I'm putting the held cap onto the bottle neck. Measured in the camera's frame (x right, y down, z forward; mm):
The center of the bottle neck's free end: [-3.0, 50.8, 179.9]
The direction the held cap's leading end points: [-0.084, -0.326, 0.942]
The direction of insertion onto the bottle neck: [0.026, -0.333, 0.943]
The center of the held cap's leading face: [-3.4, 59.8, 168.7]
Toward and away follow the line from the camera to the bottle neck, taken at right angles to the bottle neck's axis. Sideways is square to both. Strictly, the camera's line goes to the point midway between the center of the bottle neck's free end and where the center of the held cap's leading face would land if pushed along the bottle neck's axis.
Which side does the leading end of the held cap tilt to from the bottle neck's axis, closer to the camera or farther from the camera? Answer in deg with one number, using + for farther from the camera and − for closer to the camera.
+1
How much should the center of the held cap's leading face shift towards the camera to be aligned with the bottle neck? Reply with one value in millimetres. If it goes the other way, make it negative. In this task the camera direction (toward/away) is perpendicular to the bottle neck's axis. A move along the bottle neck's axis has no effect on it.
+5
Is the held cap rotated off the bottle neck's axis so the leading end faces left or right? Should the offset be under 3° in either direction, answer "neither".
Left
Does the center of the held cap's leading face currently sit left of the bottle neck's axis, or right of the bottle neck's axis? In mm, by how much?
0 mm
